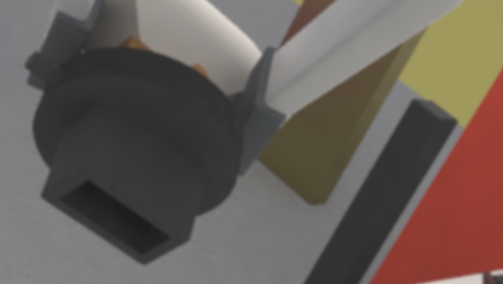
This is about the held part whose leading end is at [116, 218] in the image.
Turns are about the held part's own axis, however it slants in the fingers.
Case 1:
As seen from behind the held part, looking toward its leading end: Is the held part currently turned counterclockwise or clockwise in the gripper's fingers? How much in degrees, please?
19° counterclockwise
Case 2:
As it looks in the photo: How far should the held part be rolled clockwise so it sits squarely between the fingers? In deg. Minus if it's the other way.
-19
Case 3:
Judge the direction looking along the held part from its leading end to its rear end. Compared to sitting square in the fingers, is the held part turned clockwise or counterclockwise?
clockwise
